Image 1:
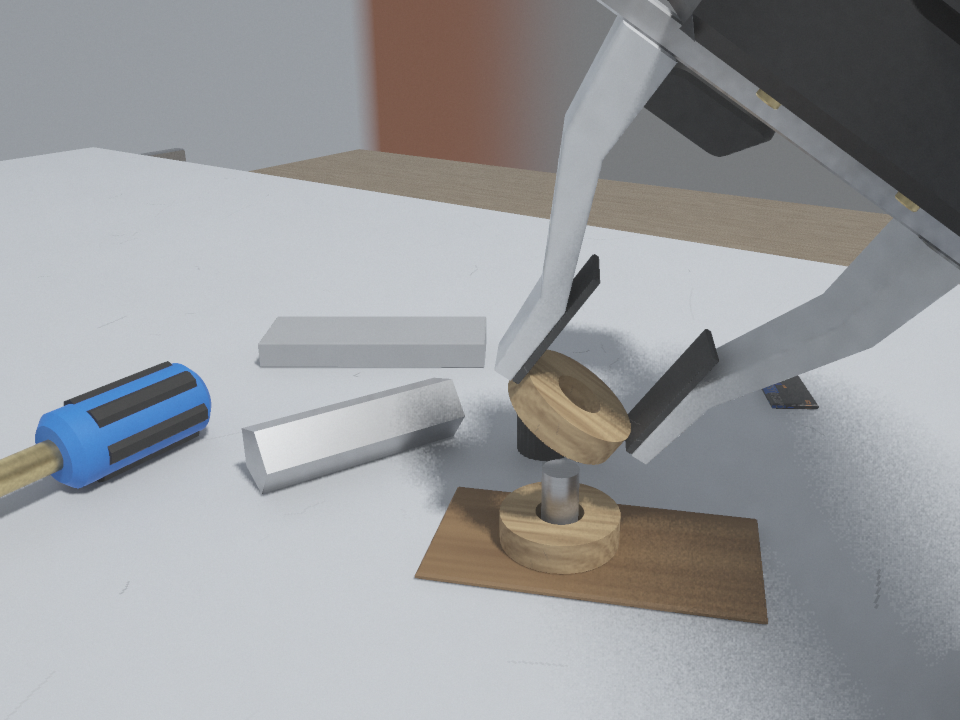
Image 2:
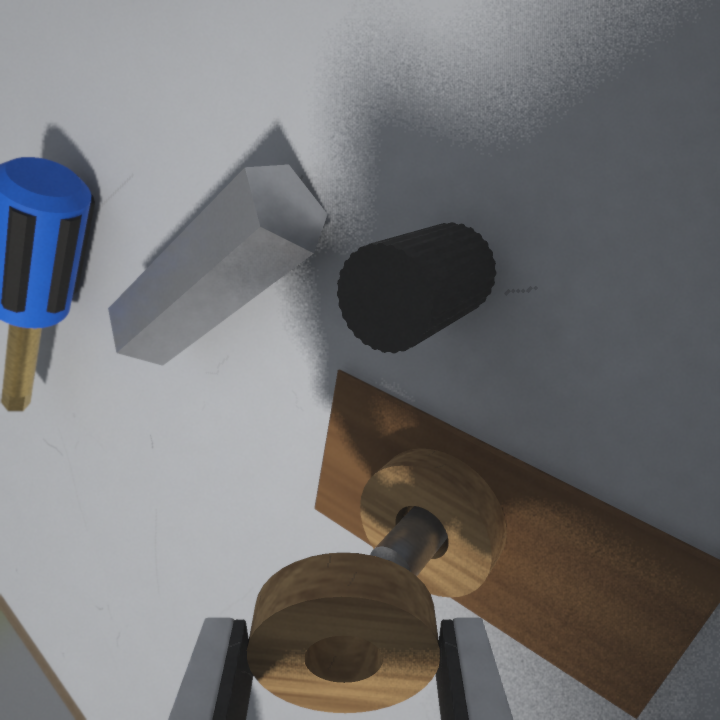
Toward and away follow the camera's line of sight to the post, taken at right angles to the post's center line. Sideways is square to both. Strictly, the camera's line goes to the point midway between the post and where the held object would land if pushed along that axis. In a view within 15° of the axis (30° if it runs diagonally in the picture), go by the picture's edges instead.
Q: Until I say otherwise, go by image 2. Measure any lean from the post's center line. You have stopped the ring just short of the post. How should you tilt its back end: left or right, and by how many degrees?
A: Left, 33°
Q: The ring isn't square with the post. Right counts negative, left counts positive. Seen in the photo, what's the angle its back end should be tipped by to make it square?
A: 33°
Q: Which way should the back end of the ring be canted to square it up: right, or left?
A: It should be canted left.
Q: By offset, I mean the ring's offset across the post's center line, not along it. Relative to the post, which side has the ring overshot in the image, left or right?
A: Left
